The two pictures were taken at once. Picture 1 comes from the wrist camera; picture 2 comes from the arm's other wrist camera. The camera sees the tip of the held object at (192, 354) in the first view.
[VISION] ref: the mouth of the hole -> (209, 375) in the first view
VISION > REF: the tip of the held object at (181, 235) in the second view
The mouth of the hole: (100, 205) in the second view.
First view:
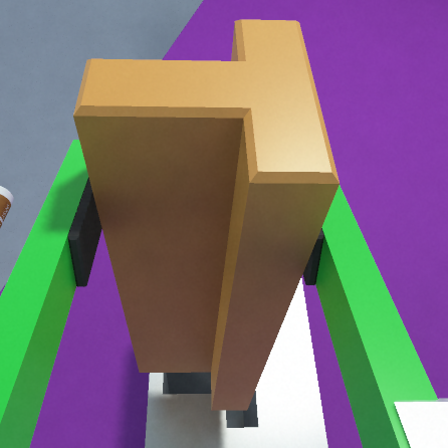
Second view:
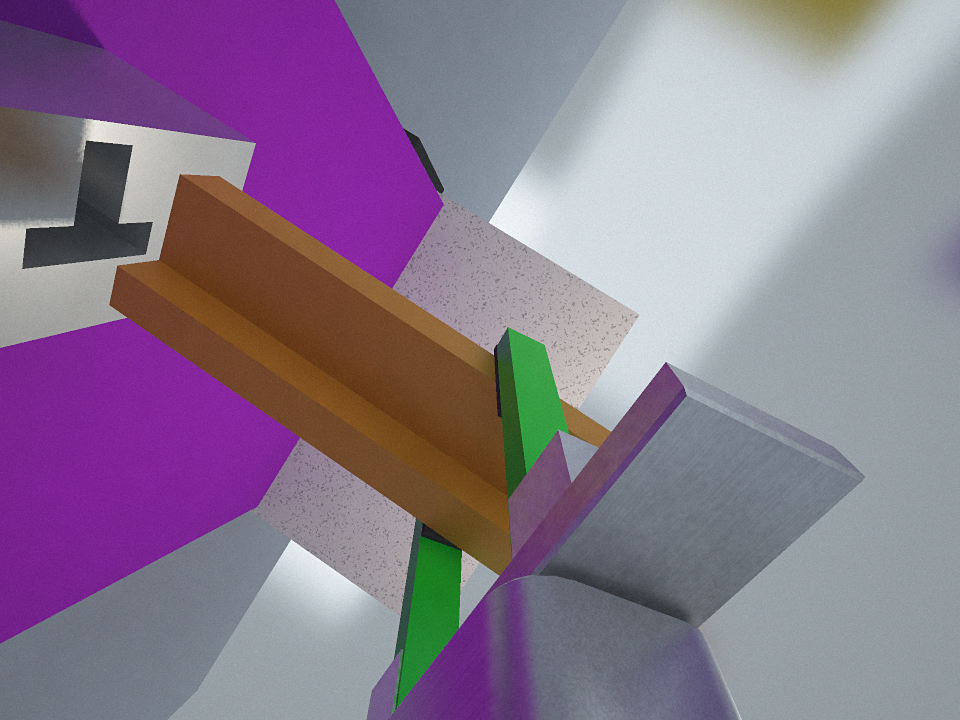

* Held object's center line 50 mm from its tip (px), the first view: (193, 302)
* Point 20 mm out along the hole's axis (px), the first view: (210, 361)
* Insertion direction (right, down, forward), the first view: [-0.02, 0.66, 0.75]
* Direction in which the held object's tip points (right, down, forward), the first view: [-0.03, 0.66, 0.75]
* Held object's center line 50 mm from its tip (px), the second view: (312, 322)
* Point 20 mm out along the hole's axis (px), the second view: (149, 237)
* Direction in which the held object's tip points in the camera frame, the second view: [-0.83, -0.55, 0.08]
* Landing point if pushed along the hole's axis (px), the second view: (102, 183)
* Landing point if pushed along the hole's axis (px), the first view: (192, 376)
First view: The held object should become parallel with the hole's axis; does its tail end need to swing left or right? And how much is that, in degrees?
Left, 1°
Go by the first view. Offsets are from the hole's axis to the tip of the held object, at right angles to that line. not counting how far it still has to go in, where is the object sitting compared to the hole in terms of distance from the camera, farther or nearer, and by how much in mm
nearer, 0.7 mm
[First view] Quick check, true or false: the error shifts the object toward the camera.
True
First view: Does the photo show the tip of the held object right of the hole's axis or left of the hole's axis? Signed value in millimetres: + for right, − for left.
-7.4
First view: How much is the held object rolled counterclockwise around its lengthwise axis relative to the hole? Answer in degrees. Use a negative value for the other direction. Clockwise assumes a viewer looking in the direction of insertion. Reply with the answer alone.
0
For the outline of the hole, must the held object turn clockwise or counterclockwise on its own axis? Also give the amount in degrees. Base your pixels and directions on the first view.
0°
